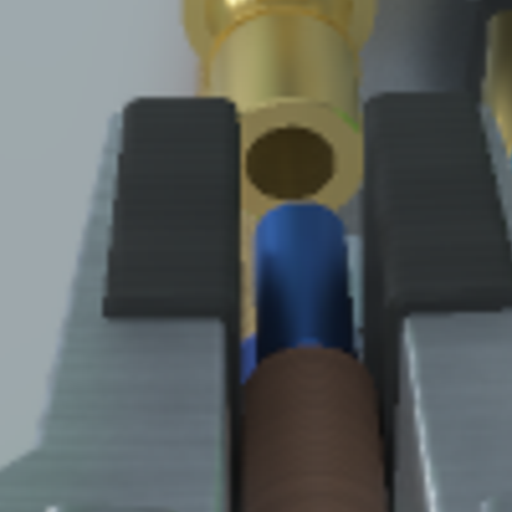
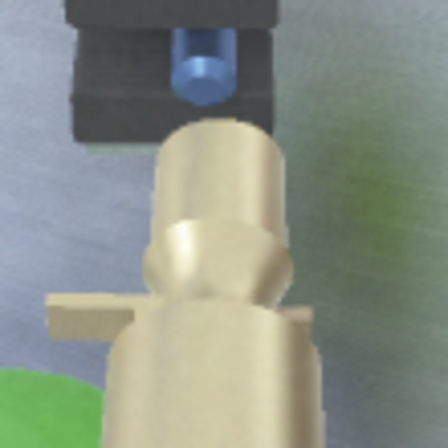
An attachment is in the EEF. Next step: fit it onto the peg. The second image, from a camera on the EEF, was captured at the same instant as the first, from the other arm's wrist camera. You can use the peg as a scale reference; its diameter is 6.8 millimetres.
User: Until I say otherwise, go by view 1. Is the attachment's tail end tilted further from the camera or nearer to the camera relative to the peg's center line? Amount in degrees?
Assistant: Nearer, 1.5°
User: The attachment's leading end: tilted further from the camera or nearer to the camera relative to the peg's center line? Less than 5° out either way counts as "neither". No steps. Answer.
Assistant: neither
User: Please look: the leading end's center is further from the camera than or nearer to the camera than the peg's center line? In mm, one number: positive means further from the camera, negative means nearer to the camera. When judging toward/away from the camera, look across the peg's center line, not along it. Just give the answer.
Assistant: +1.7
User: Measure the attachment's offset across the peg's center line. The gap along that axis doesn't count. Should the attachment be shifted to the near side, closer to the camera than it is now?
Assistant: Yes
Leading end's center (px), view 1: [290, 164]
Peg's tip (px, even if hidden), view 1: [299, 228]
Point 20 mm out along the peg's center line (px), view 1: [292, 95]
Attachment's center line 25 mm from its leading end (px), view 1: [279, 14]
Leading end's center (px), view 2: [220, 165]
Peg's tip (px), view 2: [203, 90]
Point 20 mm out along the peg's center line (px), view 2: [202, 228]
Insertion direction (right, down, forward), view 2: [-0.02, -0.55, 0.83]
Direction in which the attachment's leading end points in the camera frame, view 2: [0.00, -0.54, 0.84]
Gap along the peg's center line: 11.8 mm
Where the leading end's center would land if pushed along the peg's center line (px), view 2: [219, 87]
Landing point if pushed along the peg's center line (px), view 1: [294, 246]
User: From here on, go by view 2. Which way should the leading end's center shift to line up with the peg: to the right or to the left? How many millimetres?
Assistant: Left, 1.7 mm
